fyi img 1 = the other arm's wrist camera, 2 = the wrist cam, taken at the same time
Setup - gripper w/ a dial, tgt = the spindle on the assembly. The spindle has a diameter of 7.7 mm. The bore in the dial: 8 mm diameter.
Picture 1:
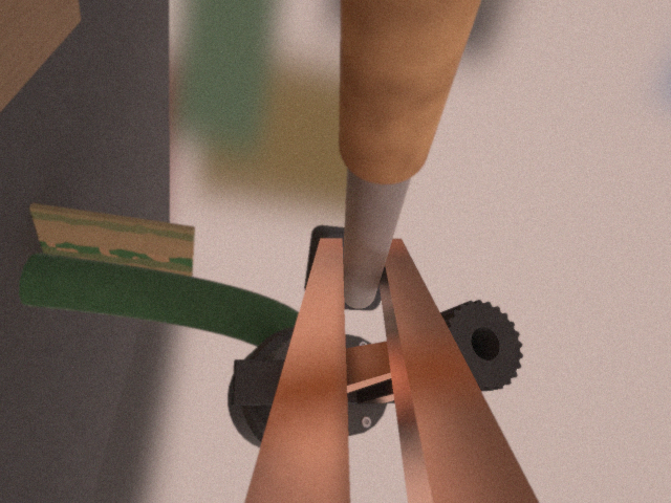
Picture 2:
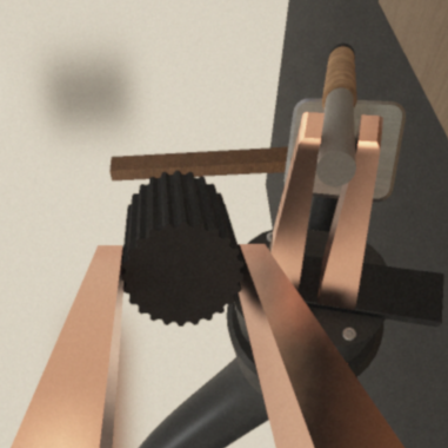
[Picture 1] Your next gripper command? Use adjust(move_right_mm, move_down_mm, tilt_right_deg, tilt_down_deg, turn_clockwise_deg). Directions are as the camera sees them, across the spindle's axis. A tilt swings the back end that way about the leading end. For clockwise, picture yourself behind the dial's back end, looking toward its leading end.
adjust(-31.2, -9.6, 18, 1, 0)

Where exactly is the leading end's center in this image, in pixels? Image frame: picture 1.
[485, 343]

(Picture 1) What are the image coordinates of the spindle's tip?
[358, 292]

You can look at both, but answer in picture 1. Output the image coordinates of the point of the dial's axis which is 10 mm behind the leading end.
[462, 349]

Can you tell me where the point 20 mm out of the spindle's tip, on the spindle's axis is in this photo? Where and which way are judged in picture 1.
[354, 313]

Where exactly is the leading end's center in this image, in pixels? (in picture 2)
[176, 217]

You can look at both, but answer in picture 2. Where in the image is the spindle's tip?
[336, 169]

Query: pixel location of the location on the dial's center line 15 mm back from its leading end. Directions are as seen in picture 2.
[179, 252]

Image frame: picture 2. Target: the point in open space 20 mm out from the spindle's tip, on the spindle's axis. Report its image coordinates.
[333, 210]

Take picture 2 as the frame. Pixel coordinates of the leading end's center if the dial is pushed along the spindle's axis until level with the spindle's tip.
[189, 196]

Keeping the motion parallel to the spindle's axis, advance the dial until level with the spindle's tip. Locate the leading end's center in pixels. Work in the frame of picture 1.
[502, 334]

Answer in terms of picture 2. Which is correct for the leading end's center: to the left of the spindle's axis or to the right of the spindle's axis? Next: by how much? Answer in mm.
27.8 mm left

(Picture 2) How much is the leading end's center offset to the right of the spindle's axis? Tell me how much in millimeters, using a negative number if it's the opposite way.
-27.8

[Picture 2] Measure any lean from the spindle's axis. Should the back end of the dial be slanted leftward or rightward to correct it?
It should be slanted leftward.
